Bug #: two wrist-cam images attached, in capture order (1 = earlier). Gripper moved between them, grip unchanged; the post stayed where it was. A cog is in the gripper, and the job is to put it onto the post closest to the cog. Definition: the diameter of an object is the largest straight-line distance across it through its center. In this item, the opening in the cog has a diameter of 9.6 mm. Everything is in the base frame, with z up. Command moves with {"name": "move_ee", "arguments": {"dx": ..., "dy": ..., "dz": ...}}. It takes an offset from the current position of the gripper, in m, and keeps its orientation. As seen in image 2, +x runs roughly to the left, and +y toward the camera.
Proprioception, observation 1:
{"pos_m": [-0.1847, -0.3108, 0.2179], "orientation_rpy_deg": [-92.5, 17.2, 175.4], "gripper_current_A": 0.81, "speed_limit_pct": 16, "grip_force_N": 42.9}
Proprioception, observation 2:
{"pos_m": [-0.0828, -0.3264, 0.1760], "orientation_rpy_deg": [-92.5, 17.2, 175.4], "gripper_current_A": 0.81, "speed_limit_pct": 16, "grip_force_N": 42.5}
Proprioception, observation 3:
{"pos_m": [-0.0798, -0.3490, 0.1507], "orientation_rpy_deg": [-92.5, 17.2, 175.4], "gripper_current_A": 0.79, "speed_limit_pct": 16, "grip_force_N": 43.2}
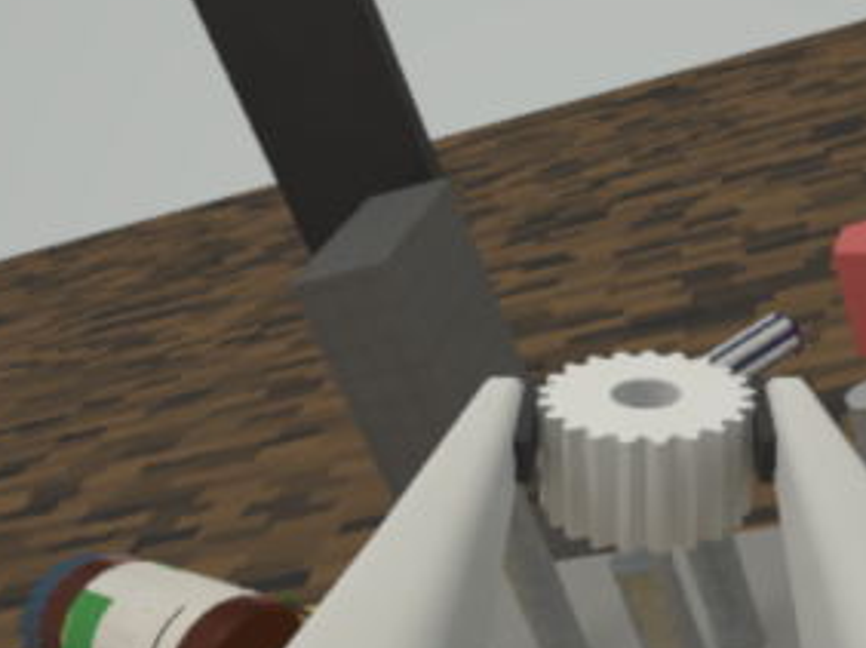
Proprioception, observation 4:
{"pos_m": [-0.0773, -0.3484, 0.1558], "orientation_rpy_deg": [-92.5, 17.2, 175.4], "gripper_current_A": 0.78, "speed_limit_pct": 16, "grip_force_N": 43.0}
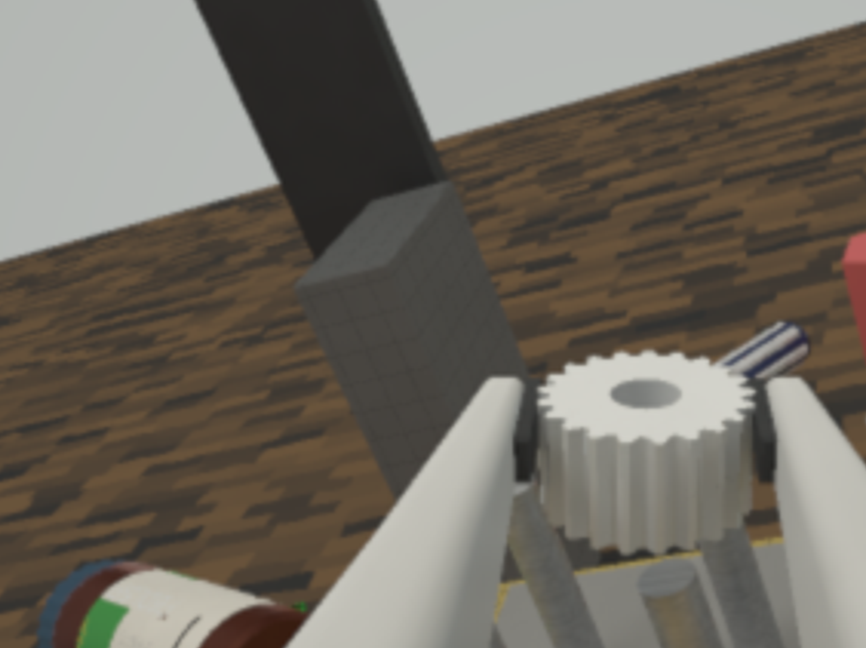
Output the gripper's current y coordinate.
-0.3484

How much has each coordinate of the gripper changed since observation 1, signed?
[0.1074, -0.0376, -0.0621]

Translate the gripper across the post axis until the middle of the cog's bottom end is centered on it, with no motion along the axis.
{"name": "move_ee", "arguments": {"dx": 0.0010, "dy": 0.0012, "dz": 0.0000}}
